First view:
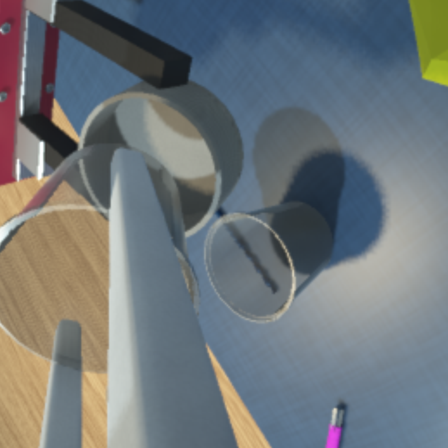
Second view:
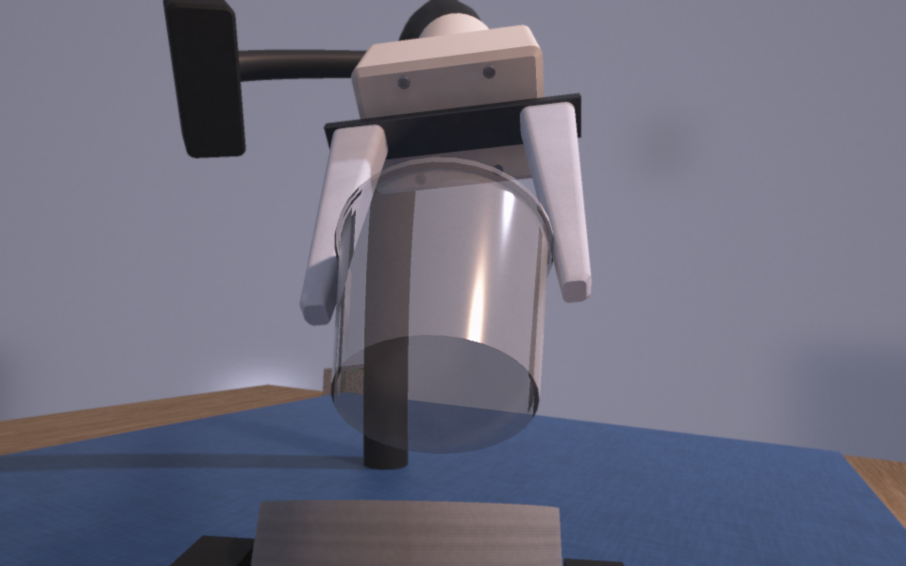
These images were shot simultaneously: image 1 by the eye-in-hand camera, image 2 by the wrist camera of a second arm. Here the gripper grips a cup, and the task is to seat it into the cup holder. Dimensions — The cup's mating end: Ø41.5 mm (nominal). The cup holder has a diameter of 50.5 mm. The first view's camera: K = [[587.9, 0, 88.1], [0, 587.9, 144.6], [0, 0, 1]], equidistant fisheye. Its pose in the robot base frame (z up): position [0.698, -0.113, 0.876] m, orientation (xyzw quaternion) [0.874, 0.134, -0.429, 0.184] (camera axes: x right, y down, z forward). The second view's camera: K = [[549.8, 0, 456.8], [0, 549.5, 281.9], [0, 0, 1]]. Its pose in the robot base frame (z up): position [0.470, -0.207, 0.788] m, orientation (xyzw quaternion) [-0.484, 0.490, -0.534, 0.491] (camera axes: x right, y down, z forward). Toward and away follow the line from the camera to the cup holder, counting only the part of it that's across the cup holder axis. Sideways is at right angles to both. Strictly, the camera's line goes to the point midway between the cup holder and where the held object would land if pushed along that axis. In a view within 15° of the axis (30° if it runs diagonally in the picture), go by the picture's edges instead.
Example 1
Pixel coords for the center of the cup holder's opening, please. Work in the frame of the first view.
[145, 170]
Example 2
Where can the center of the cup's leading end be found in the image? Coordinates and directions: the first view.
[114, 202]
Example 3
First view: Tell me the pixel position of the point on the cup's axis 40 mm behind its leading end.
[90, 284]
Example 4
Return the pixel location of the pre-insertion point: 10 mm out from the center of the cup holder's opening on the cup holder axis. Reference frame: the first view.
[131, 181]
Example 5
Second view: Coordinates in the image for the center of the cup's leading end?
[435, 402]
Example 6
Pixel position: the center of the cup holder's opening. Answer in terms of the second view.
[412, 506]
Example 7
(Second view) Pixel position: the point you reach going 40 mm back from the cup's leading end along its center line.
[443, 266]
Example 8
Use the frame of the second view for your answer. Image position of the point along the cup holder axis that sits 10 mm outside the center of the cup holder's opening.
[414, 451]
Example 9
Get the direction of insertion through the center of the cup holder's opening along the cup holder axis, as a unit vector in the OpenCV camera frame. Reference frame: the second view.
[-0.02, 0.91, -0.41]
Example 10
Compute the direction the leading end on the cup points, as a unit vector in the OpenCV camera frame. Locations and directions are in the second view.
[-0.02, 0.70, -0.72]
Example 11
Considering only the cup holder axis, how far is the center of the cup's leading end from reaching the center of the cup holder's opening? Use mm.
19.5 mm
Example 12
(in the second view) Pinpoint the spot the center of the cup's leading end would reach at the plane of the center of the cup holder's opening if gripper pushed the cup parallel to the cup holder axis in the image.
[431, 506]
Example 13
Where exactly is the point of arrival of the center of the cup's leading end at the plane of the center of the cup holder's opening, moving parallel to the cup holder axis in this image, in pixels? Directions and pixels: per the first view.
[142, 179]
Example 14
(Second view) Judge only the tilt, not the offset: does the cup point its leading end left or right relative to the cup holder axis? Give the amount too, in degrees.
left, 2°
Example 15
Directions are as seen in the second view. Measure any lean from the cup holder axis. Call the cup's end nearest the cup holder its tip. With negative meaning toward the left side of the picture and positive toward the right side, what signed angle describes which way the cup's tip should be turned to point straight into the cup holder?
+2°
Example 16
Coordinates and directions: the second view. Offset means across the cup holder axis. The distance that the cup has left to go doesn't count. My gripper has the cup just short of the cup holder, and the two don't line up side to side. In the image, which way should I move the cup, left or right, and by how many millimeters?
Left, 3.6 mm
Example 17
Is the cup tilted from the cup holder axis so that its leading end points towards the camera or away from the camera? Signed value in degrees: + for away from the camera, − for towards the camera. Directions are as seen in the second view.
-22
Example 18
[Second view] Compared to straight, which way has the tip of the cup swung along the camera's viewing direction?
Toward the camera
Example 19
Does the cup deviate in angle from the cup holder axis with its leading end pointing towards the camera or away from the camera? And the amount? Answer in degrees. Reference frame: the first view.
away, 12°
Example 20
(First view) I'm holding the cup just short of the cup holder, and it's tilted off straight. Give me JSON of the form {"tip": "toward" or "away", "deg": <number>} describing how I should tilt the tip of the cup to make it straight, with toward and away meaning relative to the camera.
{"tip": "toward", "deg": 12}
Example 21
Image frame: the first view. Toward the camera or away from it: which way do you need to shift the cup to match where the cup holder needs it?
Toward
